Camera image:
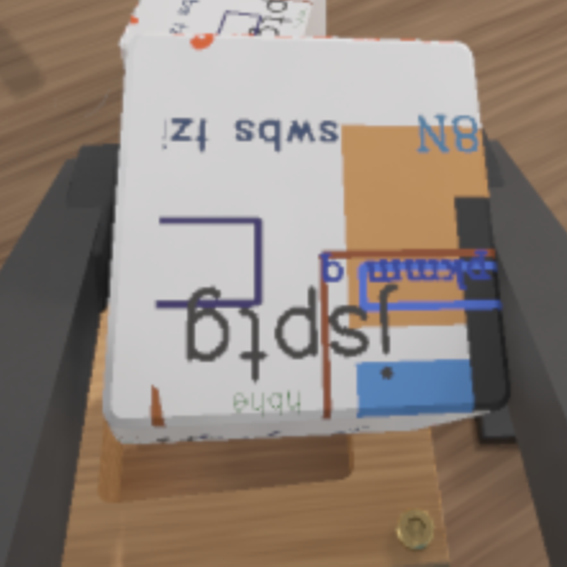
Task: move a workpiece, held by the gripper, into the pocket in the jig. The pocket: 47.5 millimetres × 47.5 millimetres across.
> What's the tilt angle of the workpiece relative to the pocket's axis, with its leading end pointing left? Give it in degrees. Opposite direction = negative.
6

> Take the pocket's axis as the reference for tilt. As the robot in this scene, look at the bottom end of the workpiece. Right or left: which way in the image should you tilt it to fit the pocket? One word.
right

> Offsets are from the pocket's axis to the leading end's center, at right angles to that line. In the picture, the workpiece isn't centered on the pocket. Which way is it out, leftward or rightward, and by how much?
Rightward, 10 mm

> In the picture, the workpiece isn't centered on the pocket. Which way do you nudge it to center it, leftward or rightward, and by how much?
Leftward, 10 mm

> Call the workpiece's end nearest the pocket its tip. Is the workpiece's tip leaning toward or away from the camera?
It's leaning away from the camera.

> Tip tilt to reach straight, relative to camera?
20° toward the camera.

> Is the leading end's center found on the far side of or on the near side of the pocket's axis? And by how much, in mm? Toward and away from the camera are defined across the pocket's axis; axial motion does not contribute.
12 mm to the near side

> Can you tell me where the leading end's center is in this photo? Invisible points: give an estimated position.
[272, 273]

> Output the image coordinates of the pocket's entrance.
[227, 364]

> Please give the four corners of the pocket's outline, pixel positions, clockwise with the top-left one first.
[118, 268], [335, 250], [355, 478], [96, 504]

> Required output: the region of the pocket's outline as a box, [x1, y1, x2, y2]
[96, 250, 355, 504]

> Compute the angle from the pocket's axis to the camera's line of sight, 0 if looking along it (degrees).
26

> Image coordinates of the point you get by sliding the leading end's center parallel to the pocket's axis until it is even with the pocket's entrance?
[284, 413]

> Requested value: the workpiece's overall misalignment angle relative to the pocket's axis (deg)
21
